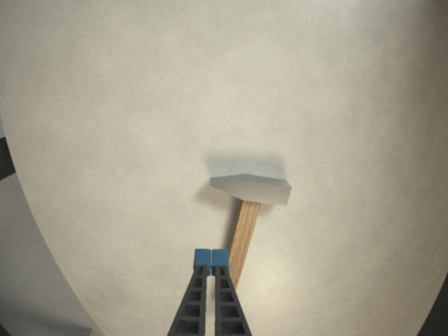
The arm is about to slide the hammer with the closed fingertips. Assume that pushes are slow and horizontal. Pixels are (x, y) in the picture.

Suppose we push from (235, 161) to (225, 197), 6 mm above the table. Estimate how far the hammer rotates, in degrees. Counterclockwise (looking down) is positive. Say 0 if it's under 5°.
34

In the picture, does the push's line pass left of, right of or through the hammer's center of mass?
Left of it

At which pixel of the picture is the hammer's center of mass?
(253, 199)
